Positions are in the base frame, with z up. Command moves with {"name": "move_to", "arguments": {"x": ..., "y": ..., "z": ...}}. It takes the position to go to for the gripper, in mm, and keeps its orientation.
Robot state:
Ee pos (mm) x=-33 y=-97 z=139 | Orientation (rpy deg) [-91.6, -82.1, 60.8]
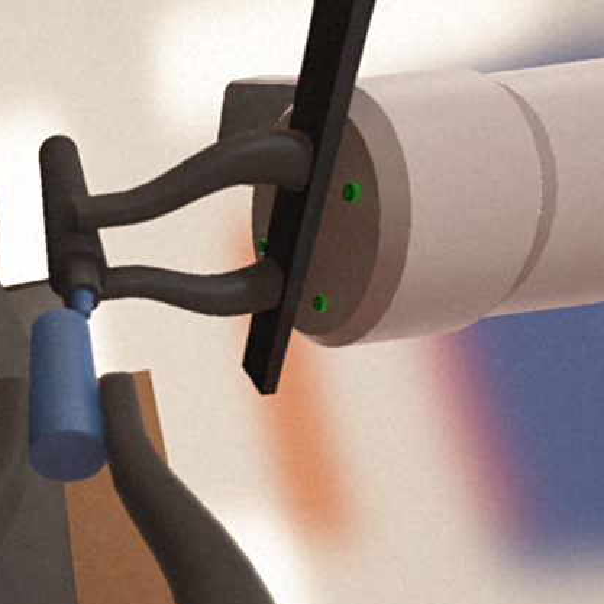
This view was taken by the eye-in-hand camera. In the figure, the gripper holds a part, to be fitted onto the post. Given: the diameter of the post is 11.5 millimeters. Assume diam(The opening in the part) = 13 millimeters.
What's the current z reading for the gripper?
139
